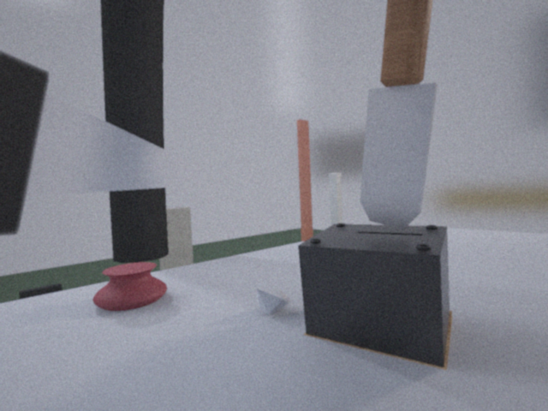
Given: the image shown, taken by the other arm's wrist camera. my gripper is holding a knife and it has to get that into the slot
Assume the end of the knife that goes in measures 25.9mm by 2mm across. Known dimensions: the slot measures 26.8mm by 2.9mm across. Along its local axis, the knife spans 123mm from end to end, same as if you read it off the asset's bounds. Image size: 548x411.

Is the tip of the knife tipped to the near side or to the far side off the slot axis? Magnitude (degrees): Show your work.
If it were straight, the knife would be seen about 77° from end-on
It's seen about 73° from end-on
Its tail end leans 77 - 73 = 4° to the near side, so its tip points to the far side
Answer: far side, 4 degrees
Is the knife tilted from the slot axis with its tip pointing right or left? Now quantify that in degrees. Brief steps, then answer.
Tip at [386, 224]
50 mm back along its center line: [399, 101]
If it were straight, that would be at [380, 104]
The difference has a component of 19.0 px right
At about 2.72 px/mm, that's 19.0 / 2.72 = 7.0 mm
Its tail end leans asin(7.0 / 50) = 8° that way, so its tip points left
Answer: left, 8 degrees
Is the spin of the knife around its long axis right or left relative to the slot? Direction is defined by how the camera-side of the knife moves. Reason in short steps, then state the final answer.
Across its tip, its midline runs from [370, 220] to [404, 229]
Matched to the slot, that would run from [368, 221] to [405, 227]
So it's rolled about 15° left
Answer: left
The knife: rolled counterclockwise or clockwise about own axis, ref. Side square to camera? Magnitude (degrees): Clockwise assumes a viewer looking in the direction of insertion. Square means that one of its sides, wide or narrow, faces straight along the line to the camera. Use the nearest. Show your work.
Across its tip, its midline runs from [370, 220] to [404, 229]
Square to the camera, that would run from [368, 222] to [405, 227]
So it's rolled about 25° clockwise
Answer: clockwise, 25 degrees
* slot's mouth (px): [387, 233]
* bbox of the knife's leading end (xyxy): [369, 220, 404, 229]
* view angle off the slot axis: 76 degrees
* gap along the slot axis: 3.7 mm
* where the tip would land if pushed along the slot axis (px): [387, 233]
